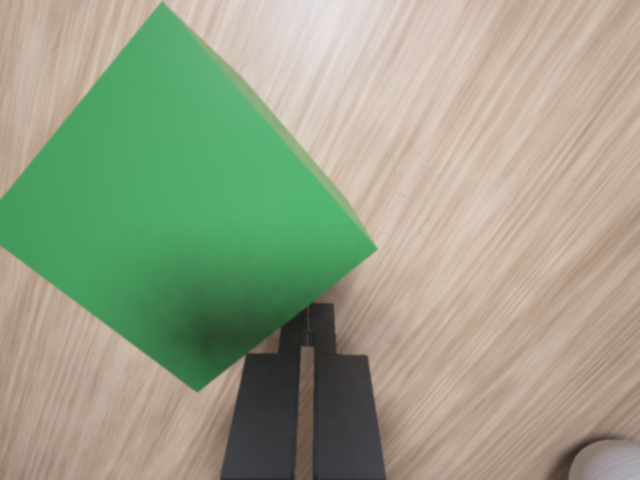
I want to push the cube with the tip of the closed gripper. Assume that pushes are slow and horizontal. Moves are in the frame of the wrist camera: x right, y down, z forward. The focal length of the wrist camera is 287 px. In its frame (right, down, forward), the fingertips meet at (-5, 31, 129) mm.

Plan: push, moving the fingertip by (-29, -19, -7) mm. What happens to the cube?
It slides, and turns clockwise by about 25° (seen from above).
